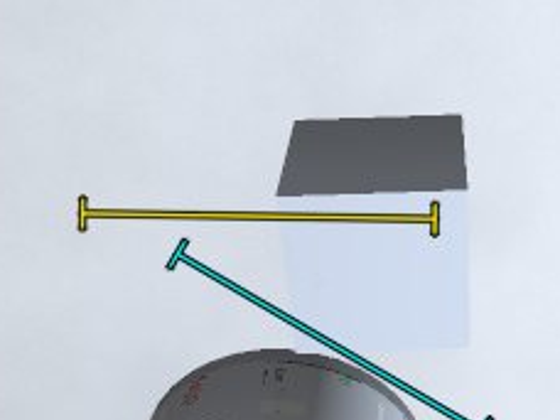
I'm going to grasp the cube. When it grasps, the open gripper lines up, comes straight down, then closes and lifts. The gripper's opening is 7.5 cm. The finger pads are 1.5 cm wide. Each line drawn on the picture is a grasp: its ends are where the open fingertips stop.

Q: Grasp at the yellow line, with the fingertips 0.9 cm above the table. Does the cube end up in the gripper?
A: No
